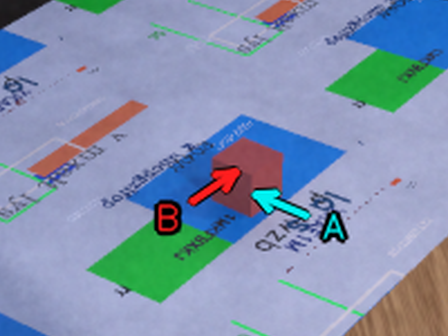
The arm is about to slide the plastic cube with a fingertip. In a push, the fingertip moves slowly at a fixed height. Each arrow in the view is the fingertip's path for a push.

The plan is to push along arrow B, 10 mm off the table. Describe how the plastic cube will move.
It slides, and turns clockwise by about 55° (seen from above).
